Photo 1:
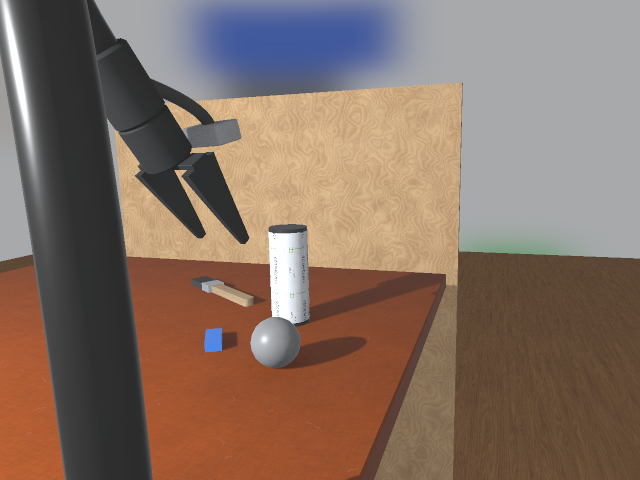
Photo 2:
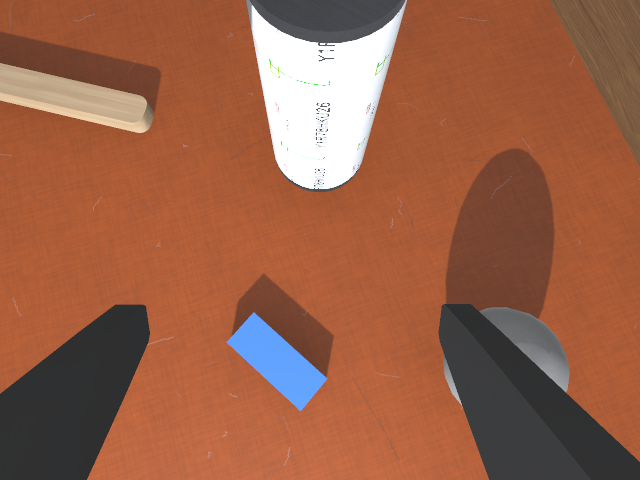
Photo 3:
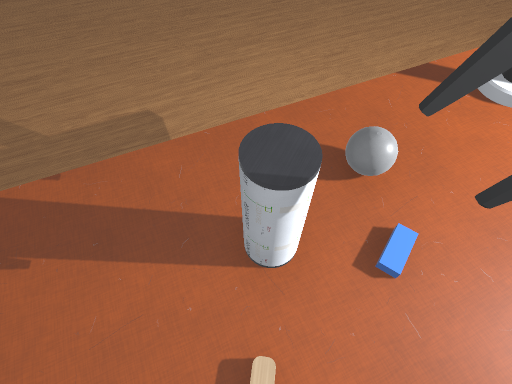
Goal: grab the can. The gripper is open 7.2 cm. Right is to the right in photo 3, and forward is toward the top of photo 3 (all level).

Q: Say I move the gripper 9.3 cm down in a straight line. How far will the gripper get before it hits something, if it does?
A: All the way
